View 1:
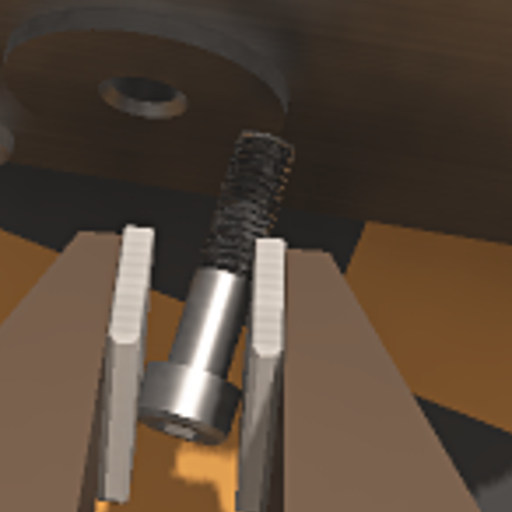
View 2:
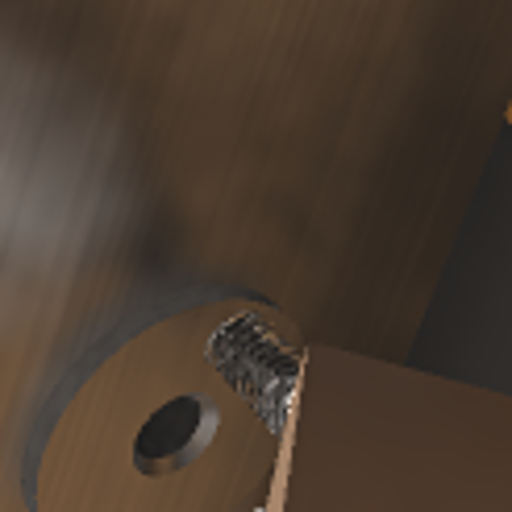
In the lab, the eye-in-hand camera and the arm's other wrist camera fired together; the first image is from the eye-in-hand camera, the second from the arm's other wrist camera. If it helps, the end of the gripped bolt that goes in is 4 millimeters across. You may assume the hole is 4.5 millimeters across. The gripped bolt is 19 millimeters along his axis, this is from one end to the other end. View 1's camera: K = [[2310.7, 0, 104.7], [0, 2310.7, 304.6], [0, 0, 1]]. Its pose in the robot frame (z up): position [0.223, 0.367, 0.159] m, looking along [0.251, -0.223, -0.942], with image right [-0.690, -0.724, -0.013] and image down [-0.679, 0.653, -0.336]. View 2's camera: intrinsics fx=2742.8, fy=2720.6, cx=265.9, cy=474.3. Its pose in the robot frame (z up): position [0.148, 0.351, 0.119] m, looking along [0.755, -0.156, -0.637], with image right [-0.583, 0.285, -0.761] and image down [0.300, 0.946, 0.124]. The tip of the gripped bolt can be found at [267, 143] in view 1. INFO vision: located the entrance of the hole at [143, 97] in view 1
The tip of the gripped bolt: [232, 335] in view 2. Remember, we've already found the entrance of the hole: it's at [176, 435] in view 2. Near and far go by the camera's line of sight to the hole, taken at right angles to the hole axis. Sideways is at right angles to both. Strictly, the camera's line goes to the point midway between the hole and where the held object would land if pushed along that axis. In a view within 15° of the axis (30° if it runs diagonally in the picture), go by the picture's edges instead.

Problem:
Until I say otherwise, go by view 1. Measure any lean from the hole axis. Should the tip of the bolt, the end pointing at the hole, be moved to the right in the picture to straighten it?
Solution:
No
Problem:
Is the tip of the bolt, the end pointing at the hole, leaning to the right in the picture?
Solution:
Yes
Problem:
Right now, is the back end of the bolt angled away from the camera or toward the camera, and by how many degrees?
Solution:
Away from the camera, 6 degrees
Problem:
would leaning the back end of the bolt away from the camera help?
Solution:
no
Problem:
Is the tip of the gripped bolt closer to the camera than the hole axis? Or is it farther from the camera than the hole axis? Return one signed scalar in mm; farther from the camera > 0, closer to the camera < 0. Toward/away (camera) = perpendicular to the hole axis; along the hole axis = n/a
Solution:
-1.0
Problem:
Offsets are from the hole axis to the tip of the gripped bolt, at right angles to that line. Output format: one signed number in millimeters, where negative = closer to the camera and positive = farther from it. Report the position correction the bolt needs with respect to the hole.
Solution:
1.0
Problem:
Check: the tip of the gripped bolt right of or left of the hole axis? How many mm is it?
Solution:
right, 8.4 mm
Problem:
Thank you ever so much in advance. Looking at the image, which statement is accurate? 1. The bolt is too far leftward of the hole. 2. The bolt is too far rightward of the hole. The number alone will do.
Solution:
2
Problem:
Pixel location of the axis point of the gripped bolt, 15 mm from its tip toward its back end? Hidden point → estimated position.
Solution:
[199, 362]
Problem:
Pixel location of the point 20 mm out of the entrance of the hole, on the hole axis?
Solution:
[85, 387]
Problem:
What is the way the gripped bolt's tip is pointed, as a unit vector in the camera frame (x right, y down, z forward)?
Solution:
[0.30, -0.93, 0.22]
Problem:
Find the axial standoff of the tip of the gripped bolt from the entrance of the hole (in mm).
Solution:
2.1 mm
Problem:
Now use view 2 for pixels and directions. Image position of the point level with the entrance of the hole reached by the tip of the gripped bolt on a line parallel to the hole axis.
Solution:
[210, 314]
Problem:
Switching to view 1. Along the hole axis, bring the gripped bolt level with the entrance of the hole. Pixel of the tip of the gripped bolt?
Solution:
[272, 114]
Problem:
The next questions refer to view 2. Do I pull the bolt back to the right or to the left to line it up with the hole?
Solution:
left
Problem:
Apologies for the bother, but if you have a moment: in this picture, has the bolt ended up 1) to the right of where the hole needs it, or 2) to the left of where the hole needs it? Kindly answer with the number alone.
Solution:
1
